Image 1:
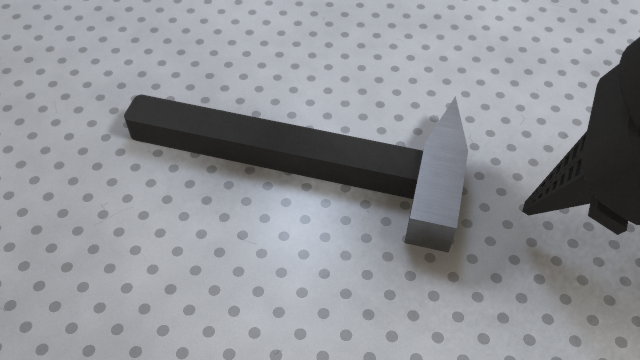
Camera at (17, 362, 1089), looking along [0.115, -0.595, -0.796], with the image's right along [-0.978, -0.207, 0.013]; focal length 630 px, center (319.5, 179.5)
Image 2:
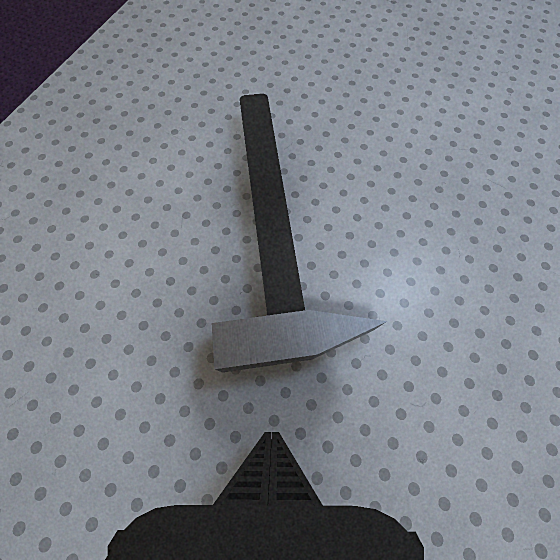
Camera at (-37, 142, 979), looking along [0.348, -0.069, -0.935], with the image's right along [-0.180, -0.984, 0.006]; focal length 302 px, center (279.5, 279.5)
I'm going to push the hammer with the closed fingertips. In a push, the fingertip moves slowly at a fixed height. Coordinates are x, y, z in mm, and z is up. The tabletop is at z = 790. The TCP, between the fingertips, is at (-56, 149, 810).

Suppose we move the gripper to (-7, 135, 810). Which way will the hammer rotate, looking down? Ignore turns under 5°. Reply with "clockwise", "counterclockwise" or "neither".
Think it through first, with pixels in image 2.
The push goes from (271, 436) to (281, 334).
In image 2, it goes mostly up.
The center of mass is at (281, 320).
The push's line passes through the center of mass.
Pushing up, through the center of mass, slides it with almost no turn.
Answer: neither

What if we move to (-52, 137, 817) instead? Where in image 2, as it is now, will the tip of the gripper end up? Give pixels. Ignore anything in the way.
(293, 424)

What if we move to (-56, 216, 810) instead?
(134, 464)

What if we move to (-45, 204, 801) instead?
(164, 433)

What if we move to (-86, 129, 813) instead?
(324, 500)
